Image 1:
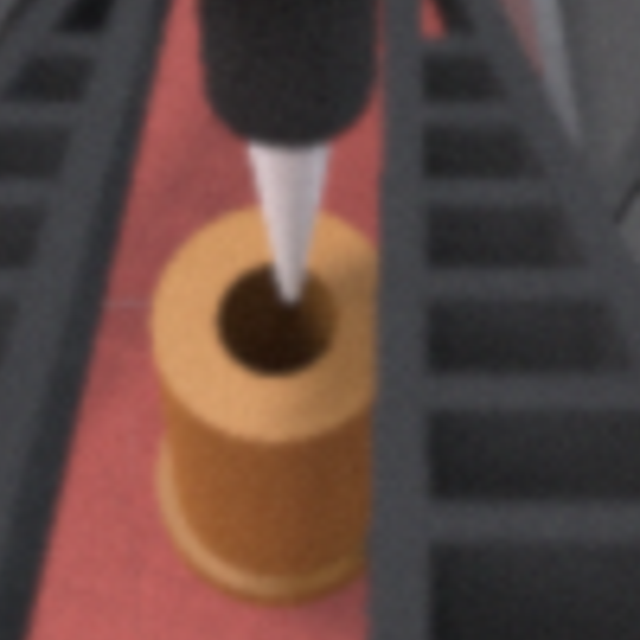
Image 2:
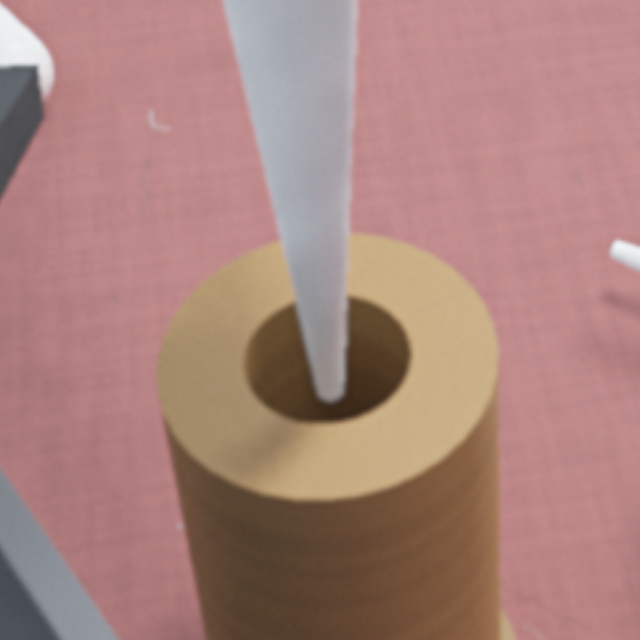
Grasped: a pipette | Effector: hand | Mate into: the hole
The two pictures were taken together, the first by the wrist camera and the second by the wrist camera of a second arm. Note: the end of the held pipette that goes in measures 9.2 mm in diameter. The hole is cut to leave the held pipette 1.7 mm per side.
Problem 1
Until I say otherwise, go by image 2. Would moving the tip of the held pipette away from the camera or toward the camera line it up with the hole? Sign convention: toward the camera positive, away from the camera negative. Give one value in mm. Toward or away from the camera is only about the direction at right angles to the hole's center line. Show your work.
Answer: Image 2: bottom at (330, 390), hole at (328, 357)
Image 1: bottom at (291, 291), hole at (277, 319)
Let g be the gap along the axis, d the offset away from image 2's camera, and s the offset to the right in image 2
s ≈ -0.1 mm
In image 2 it looks -2.4 mm out along the axis: 0.64 g + 0.77 d = -2.4
In image 1 it looks 2.8 mm out along the axis: 0.39 g - 0.82 d + 0.41 s = 2.8
Solving: g = 0.3 mm, d = -3.3 mm
Final answer: -3.3
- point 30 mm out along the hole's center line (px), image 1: (274, 188)
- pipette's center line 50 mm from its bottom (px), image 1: (289, 48)
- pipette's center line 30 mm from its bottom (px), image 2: (300, 93)
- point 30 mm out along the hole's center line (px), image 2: (298, 61)
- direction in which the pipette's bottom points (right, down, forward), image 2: [0.00, 0.74, 0.67]
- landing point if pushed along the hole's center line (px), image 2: (330, 391)
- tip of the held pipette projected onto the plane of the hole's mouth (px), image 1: (291, 292)
